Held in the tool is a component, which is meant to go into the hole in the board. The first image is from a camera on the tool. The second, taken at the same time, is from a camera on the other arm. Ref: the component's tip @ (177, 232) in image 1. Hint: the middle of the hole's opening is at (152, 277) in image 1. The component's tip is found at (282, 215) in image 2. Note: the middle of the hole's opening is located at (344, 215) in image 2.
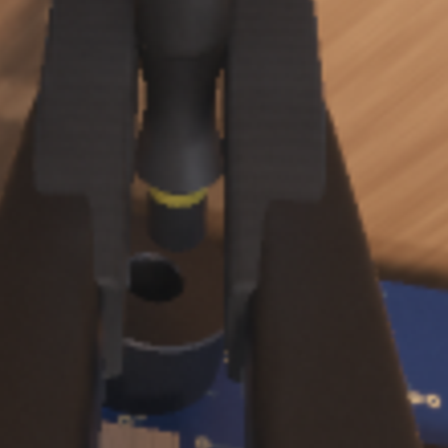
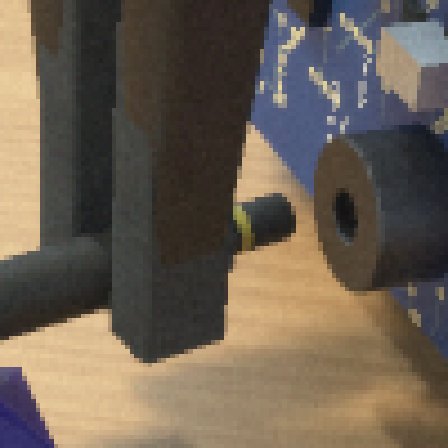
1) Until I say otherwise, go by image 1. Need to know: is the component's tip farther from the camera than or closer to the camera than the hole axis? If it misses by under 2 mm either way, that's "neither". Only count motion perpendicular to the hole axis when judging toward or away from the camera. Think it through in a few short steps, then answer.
Image 1: tip at (177, 232), hole at (152, 277)
Image 2: tip at (282, 215), hole at (344, 215)
Let g be the gap along the axis, d the offset away from image 1's camera, and s the offset to the right in image 1
s ≈ 1.2 mm
In image 1 it looks 5.5 mm out along the axis: 0.7 g + 0.72 d = 5.5
In image 2 it looks -1.3 mm across the axis (down is positive): 0.72 d - 0.7 s = -1.3
Solving: g = 8.5 mm, d = -0.6 mm
So: neither
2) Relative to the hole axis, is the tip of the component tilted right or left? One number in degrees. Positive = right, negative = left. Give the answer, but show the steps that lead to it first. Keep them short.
Tip at (177, 232)
30 mm back along its center line: (182, 14)
If it were straight, that would be at (238, 22)
The difference has a component of 55.9 px left
At about 10.05 px/mm, that's 55.9 / 10.05 = 5.6 mm
Its back end leans asin(5.6 / 30) = 11° that way, so its tip points right
So: 11
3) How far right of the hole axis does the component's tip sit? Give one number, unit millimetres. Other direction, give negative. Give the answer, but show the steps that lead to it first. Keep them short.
Tip at (177, 232), hole at (152, 277)
Gap along the axis ≈ 8.5 mm
Pushed straight in, it lands at (161, 284)
Its miss has a component of 10.5 px right
Scale that way ≈ 8.77 px/mm
Offset = 10.5 / 8.77 = 1.2 mm
So: 1.2
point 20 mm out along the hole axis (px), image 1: (189, 150)
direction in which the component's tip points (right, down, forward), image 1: [0.02, 0.81, 0.58]
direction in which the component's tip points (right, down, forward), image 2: [0.86, -0.31, 0.41]
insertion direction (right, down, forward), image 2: [0.94, -0.19, 0.29]
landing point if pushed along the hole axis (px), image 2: (342, 206)
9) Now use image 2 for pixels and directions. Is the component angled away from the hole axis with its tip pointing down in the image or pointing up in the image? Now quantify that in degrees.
up, 7°
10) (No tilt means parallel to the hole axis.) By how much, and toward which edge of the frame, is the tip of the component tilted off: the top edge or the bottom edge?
7° toward the top edge
